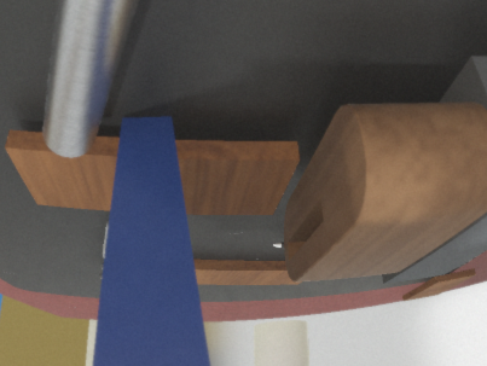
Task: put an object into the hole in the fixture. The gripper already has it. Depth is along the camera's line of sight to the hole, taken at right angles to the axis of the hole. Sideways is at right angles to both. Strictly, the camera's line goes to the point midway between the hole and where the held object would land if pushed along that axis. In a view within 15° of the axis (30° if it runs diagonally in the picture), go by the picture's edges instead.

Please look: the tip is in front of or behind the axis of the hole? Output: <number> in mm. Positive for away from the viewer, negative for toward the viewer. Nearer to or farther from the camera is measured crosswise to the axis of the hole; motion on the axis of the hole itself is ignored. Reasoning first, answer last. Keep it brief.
Tip at [284, 182], hole at [303, 233]
Gap along the axis ≈ 4.2 mm
Pushed straight in, it lands at [298, 181]
Its miss has a component of 4.4 px away from the viewer
Scale that way ≈ 0.92 px/mm
Offset = 4.4 / 0.92 = 4.8 mm
Answer: 4.8
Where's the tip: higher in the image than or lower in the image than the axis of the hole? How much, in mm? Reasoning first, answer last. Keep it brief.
Tip at [284, 182], hole at [303, 233]
Gap along the axis ≈ 4.2 mm
Pushed straight in, it lands at [298, 181]
Its miss has a component of 51.5 px toward the top of the picture
Scale that way ≈ 3.54 px/mm
Offset = 51.5 / 3.54 = 14.5 mm
Answer: Higher, 14.5 mm
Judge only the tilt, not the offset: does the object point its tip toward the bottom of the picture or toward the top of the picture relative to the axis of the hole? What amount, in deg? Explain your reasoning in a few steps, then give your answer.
Tip at [284, 182]
50 mm back along its center line: [106, 177]
If it were straight, that would be at [106, 177]
The difference has a component of 0.0 px toward the bottom of the picture
At about 3.52 px/mm, that's 0.0 / 3.52 = 0.0 mm
Its rear end leans asin(0.0 / 50) = 0° that way
Answer: 0°
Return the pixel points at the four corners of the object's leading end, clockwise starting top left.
[297, 141], [300, 160], [273, 214], [272, 199]
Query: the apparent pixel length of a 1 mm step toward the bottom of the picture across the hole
3.6
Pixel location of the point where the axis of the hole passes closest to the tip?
[288, 233]
